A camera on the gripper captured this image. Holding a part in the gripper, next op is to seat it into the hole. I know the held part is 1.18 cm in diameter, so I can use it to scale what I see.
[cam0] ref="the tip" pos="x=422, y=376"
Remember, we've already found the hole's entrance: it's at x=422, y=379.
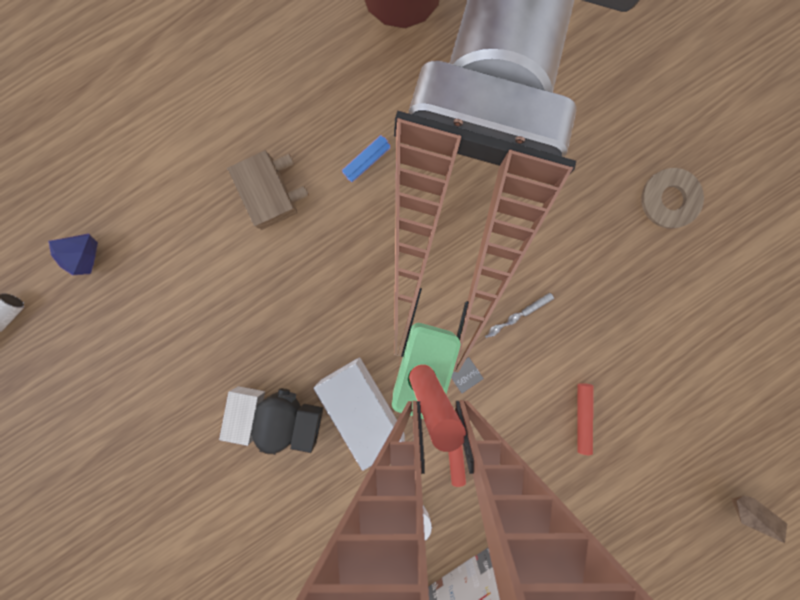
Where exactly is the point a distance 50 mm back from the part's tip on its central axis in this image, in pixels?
x=444, y=428

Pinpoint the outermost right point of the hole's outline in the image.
x=436, y=379

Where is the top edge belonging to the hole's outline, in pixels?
x=422, y=365

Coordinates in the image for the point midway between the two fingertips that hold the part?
x=437, y=405

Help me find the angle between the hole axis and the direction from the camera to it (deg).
14°

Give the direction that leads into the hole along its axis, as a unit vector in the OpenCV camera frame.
[0.01, -0.06, 1.00]

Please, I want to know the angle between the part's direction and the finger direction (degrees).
9°

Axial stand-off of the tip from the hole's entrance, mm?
Hard to tell from nearly end-on: about 0 to 5 mm. A side view would help.

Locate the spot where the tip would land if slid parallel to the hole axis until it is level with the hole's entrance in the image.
x=422, y=375

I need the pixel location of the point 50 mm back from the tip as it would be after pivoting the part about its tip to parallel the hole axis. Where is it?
x=428, y=412

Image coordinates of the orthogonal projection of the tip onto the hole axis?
x=422, y=380

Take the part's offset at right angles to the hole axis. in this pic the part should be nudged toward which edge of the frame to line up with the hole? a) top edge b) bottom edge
b

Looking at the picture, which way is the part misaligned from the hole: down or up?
Up

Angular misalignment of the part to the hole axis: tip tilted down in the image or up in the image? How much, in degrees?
up, 7°

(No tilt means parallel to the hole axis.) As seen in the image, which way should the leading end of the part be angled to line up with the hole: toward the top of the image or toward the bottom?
bottom

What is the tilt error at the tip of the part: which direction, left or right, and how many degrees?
Left, 7°
